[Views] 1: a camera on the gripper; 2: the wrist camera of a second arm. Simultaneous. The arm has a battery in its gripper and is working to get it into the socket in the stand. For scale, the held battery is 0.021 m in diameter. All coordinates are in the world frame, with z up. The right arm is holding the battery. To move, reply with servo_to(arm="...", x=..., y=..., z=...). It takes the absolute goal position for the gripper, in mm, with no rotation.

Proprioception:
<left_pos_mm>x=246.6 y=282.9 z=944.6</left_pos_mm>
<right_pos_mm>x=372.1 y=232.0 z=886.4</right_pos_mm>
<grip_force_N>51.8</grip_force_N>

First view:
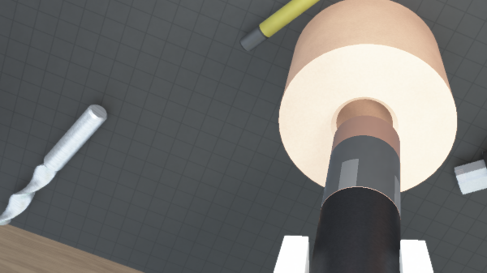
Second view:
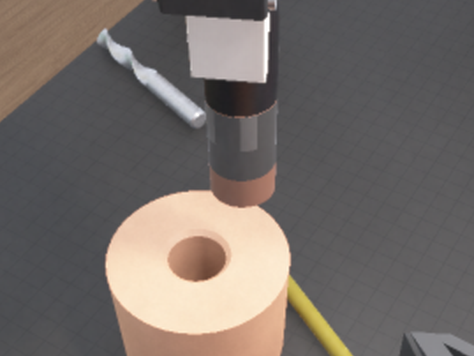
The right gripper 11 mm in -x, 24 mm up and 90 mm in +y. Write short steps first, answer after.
Now at x=372.1 y=232.0 z=886.4
Move by x=-11.0 y=90.0 z=24.0
x: 372.1 - 11.0 = 361.1
y: 232.0 + 90.0 = 322.0
z: 886.4 + 24.0 = 910.4
Final answer: servo_to(arm="right", x=361.1, y=322.0, z=910.4)
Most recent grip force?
51.8 N
